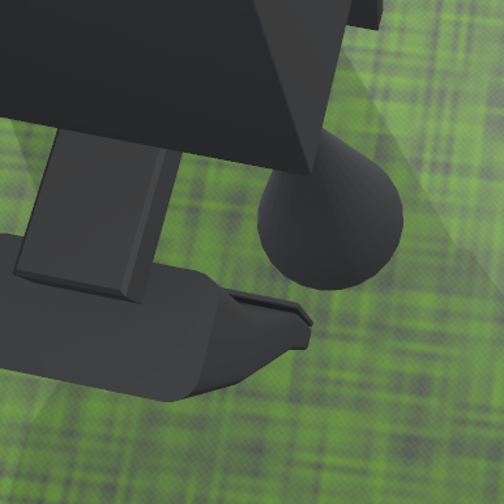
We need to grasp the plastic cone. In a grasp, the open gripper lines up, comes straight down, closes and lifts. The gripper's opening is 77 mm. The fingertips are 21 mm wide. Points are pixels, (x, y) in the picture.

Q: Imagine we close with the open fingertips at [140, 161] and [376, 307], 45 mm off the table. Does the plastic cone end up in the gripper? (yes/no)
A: no
